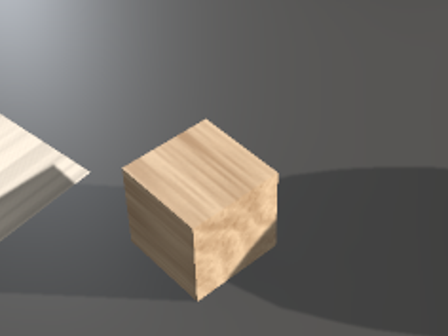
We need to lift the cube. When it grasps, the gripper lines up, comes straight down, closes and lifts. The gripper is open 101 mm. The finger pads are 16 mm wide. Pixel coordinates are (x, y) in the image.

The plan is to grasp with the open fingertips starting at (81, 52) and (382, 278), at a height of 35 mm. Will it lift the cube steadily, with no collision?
No.
